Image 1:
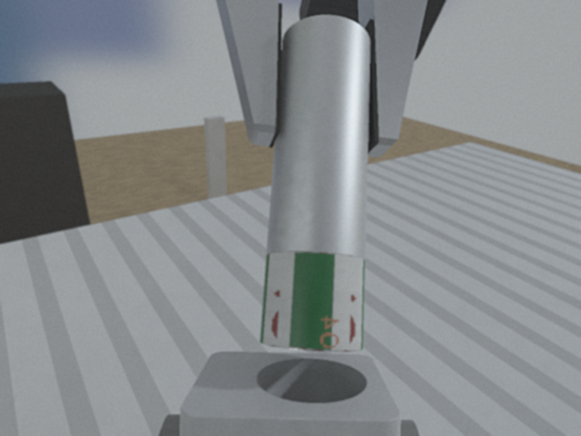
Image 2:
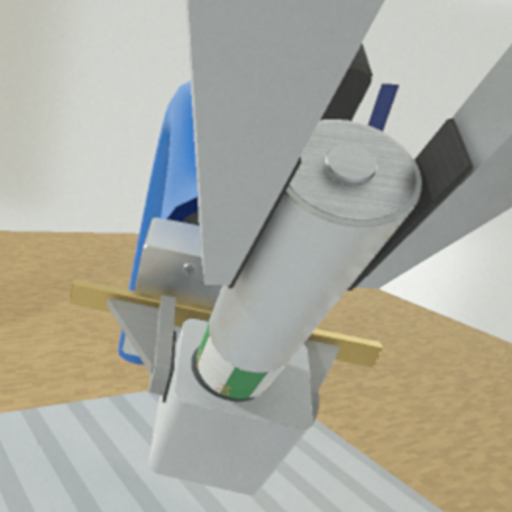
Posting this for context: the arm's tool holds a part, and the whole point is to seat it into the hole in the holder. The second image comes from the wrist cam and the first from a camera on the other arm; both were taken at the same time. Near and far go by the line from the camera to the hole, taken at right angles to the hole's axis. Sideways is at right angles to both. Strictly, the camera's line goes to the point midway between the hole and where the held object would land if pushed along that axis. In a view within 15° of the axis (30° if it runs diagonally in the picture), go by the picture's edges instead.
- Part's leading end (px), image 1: (310, 346)
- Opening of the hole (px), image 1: (311, 377)
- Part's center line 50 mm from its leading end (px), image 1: (322, 120)
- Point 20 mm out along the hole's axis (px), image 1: (313, 278)
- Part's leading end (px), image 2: (235, 362)
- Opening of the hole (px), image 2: (229, 368)
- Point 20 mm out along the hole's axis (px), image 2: (251, 321)
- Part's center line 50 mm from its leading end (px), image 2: (299, 250)
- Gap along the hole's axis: 5.6 mm
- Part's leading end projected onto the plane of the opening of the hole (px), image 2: (229, 374)
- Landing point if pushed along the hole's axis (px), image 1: (310, 374)
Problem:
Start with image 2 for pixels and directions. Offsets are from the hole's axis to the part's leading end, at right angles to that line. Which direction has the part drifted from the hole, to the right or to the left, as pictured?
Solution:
It has drifted to the right.
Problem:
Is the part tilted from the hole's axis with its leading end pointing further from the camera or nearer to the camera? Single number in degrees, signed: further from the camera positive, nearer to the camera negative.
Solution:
14
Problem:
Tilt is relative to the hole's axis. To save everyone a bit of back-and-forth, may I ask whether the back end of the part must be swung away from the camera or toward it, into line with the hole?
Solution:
Away
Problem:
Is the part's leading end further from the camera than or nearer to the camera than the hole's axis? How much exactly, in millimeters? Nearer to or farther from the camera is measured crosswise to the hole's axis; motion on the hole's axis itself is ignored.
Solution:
Nearer, 1.7 mm
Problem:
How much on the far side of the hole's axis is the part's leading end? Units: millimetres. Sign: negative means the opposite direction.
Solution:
-1.7
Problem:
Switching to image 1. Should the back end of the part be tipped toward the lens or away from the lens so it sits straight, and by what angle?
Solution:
Toward the lens, 14°
